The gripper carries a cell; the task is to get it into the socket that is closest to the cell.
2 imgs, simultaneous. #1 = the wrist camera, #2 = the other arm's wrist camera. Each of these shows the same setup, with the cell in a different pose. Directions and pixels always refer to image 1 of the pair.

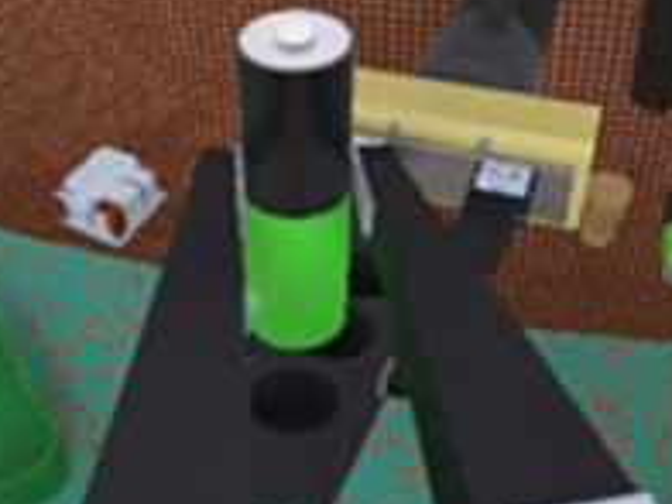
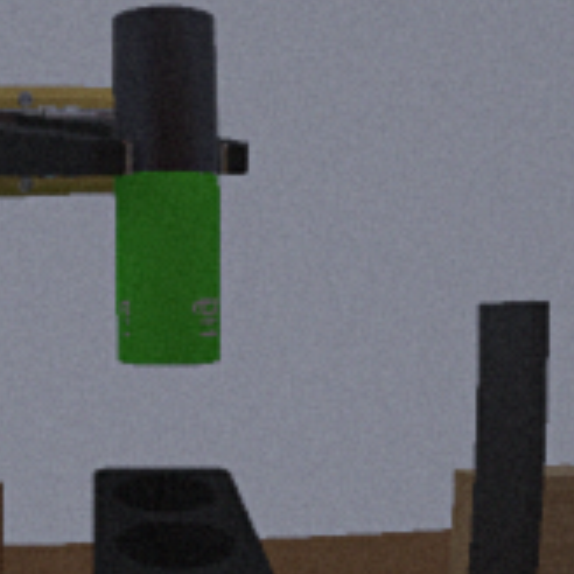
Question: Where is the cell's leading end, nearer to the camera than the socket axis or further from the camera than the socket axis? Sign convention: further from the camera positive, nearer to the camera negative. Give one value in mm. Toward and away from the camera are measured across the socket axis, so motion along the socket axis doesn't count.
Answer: -0.2

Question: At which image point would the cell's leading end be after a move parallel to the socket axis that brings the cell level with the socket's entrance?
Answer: [292, 399]

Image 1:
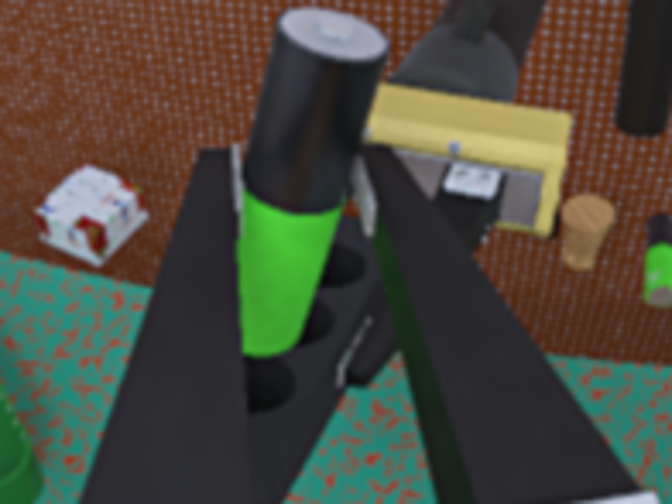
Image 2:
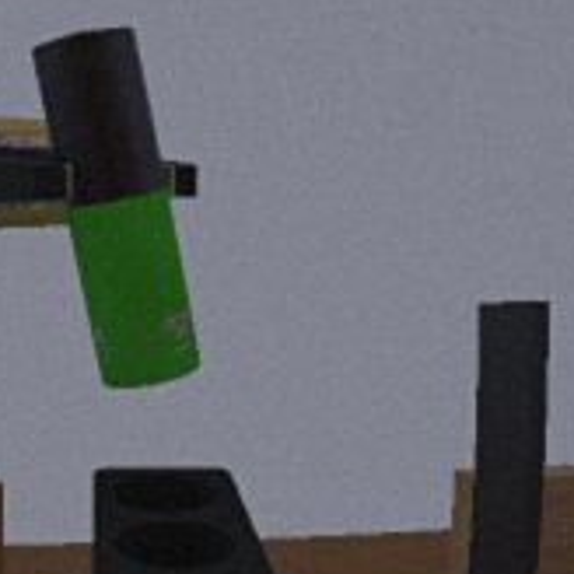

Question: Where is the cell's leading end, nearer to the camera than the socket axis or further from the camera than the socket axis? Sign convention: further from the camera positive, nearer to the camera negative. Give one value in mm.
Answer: -6.5

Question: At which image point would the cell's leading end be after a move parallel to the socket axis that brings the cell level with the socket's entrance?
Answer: [249, 400]

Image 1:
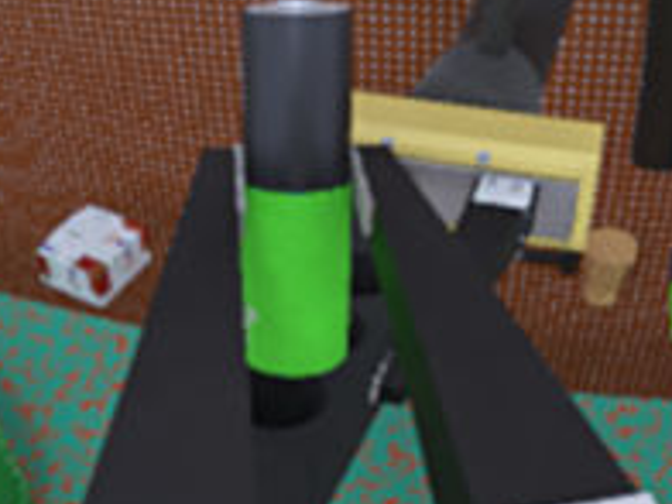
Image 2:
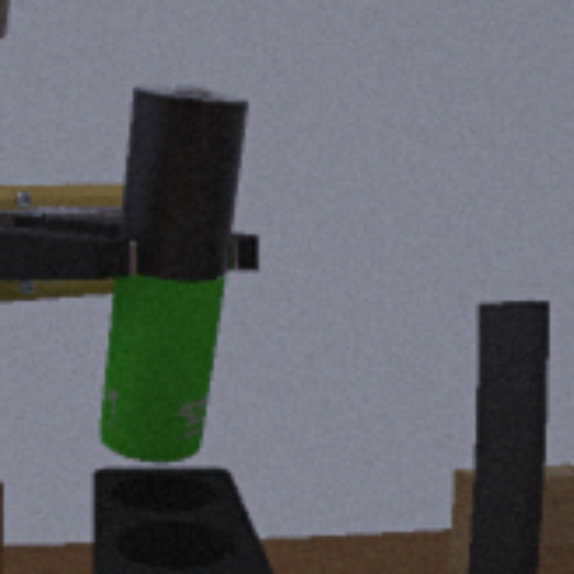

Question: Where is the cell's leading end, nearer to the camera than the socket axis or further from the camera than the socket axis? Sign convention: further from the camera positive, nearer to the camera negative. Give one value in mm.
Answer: -0.4

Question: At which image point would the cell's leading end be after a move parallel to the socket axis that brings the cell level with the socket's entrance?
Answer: [291, 396]

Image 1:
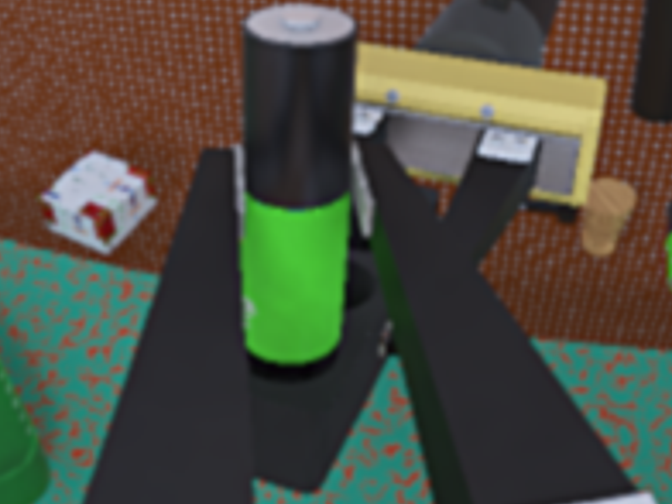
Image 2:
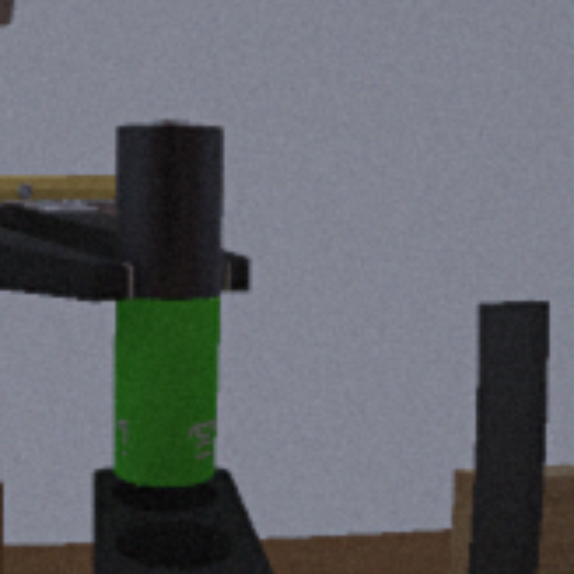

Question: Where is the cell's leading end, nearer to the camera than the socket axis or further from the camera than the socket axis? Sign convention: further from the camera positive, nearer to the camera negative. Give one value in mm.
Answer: 0.2

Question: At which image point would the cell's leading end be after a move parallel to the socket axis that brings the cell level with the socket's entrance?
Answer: [288, 348]

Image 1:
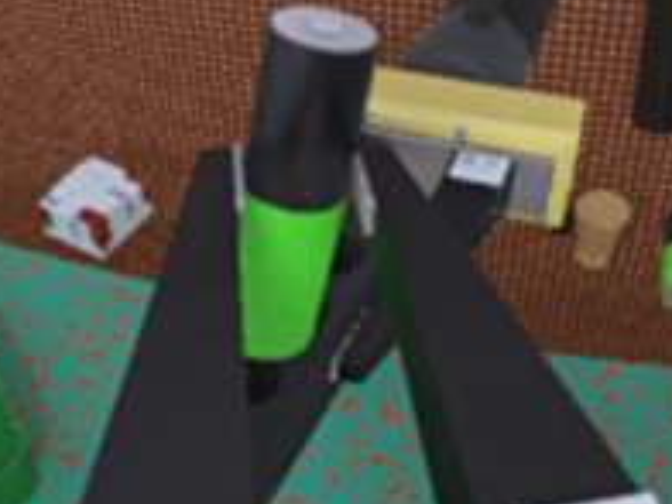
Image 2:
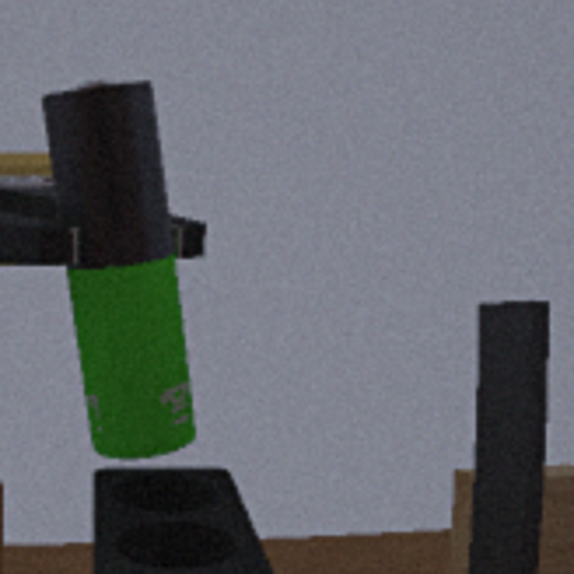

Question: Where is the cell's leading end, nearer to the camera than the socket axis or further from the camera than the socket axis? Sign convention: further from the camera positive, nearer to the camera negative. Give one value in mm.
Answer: 1.7

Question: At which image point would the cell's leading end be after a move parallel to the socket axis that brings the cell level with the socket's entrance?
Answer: [260, 369]
